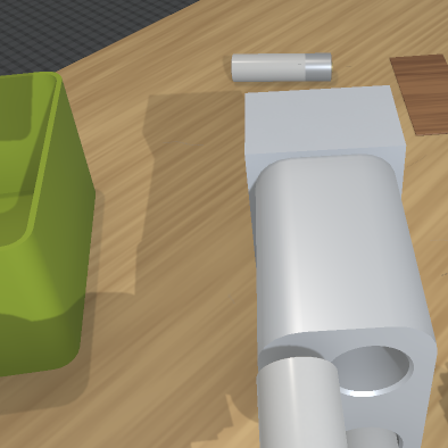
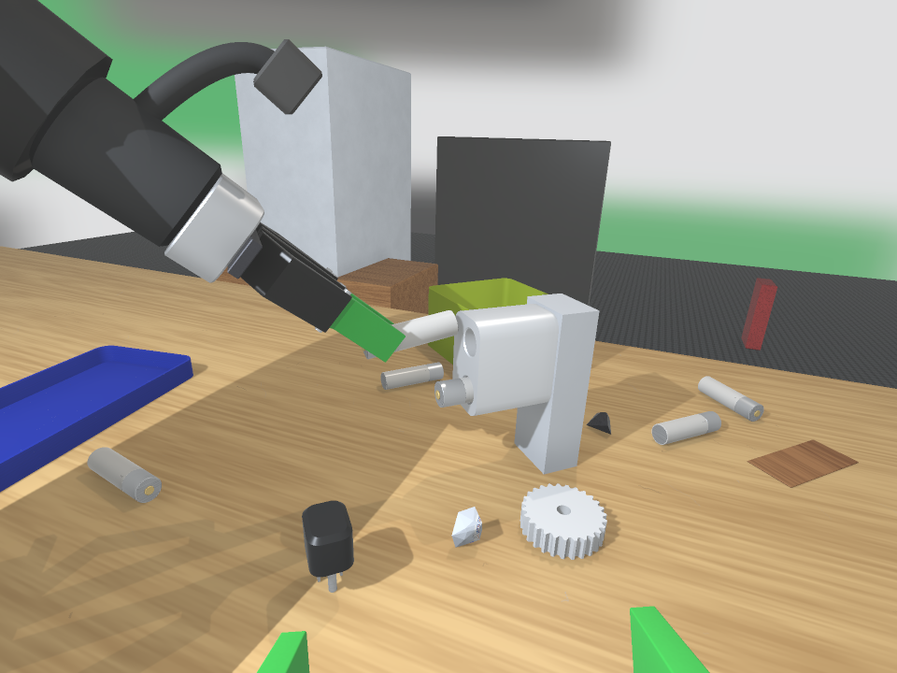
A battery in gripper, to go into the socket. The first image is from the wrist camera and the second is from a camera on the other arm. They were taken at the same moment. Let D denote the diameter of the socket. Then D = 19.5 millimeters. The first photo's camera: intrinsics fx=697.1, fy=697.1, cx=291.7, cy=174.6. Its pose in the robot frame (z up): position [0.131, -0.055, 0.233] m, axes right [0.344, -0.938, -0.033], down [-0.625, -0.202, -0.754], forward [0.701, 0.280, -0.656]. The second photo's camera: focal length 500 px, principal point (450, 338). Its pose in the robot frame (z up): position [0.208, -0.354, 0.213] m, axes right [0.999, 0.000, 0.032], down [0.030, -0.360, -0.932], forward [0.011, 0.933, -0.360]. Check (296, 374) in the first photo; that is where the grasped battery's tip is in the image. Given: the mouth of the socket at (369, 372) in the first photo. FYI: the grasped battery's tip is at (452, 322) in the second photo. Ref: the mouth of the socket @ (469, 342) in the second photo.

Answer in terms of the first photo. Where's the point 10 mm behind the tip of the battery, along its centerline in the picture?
(300, 417)
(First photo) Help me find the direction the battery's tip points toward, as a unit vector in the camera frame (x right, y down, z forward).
[-0.08, -0.75, 0.66]
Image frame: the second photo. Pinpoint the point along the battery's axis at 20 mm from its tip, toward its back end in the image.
(426, 329)
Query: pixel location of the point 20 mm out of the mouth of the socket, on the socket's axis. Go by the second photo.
(442, 346)
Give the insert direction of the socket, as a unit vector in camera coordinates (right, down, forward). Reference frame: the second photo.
[0.92, -0.11, 0.37]
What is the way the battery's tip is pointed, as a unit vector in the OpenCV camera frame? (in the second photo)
[0.91, -0.25, 0.34]
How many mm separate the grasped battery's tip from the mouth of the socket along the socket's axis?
5.4 mm
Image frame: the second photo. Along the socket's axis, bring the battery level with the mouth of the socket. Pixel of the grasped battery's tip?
(459, 321)
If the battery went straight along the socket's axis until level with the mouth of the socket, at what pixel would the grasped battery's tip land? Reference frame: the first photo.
(295, 353)
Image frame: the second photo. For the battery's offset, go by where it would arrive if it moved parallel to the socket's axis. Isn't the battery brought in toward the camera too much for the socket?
No
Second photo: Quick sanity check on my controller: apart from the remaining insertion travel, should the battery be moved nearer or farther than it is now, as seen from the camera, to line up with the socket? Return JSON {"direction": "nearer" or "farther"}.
{"direction": "nearer"}
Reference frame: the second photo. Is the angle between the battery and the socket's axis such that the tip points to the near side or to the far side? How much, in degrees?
1 deg to the near side
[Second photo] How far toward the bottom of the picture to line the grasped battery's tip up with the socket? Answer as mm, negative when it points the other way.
15.2
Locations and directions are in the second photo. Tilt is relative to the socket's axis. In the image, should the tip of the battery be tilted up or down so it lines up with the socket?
down
